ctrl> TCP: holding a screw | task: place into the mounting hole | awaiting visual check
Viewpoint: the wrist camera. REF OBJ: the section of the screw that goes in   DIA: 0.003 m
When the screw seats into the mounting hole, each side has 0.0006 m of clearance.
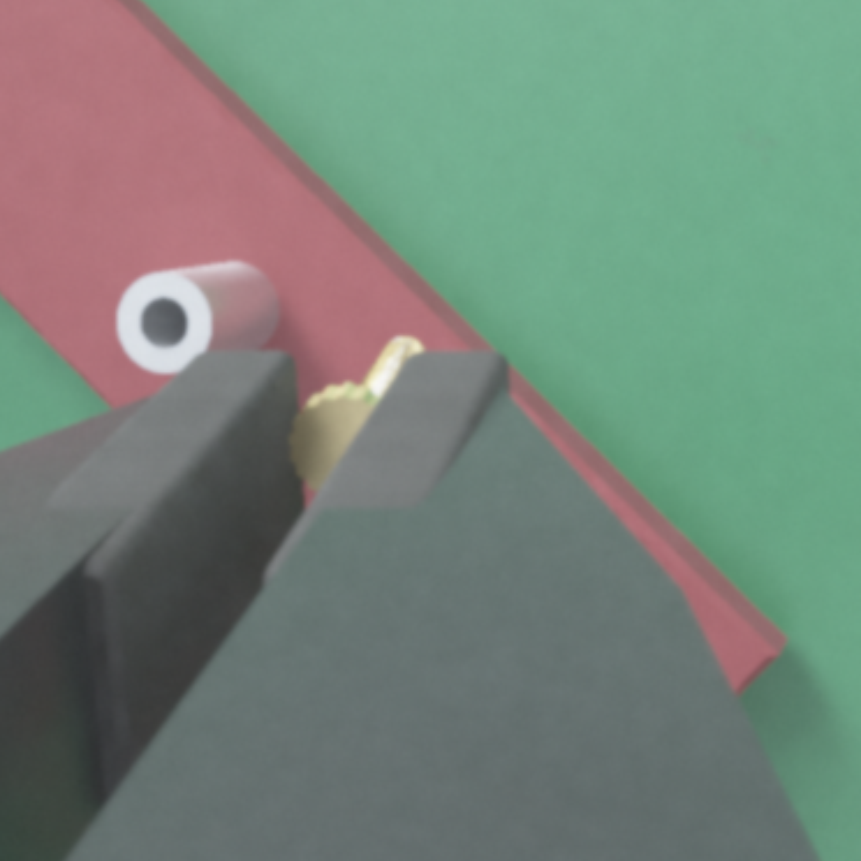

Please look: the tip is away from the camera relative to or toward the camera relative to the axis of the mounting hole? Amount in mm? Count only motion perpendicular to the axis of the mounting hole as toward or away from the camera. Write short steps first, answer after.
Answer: Tip at [405, 355], mounting hole at [164, 322]
Gap along the axis ≈ 9.6 mm
Pushed straight in, it lands at [449, 341]
Its miss has a component of 272.2 px toward the camera
Scale that way ≈ 11.72 px/mm
Offset = 272.2 / 11.72 = 23.2 mm
Answer: toward, 23.2 mm
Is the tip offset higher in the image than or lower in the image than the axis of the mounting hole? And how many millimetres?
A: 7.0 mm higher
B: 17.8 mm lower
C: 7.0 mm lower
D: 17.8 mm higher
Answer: C
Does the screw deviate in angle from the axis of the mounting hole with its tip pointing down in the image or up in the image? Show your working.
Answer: Tip at [405, 355]
10 mm back along its center line: [375, 400]
If it were straight, that would be at [353, 372]
The difference has a component of 32.8 px down in the image
At about 14.58 px/mm, that's 32.8 / 14.58 = 2.2 mm
Its back end leans asin(2.2 / 10) = 13° that way, so its tip points up in the image
Answer: up
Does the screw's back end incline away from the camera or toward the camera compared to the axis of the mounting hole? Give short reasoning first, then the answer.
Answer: Tip at [405, 355]
10 mm back along its center line: [375, 400]
If it were straight, that would be at [353, 372]
The difference has a component of 13.7 px toward the camera
At about 13.82 px/mm, that's 13.7 / 13.82 = 1.0 mm
Its back end leans asin(1.0 / 10) = 6° that way, so its tip points away from the camera
Answer: toward
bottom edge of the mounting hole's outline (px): [170, 348]
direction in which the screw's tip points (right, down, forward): [0.00, -0.23, 0.97]
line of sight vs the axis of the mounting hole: 28°
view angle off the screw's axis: 21°
